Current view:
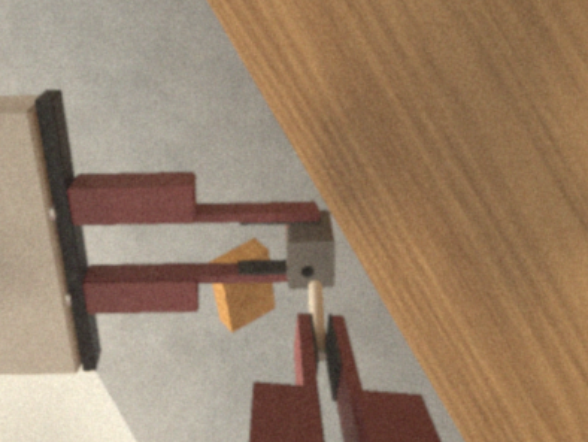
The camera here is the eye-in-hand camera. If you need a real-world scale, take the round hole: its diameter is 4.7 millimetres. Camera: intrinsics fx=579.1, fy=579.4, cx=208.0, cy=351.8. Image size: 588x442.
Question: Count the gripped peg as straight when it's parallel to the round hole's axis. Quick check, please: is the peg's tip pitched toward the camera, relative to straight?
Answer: No
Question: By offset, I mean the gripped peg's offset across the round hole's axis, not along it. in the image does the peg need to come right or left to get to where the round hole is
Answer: left
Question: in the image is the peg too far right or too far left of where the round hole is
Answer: too far right
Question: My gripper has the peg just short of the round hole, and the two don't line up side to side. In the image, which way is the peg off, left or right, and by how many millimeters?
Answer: Right, 2.2 mm
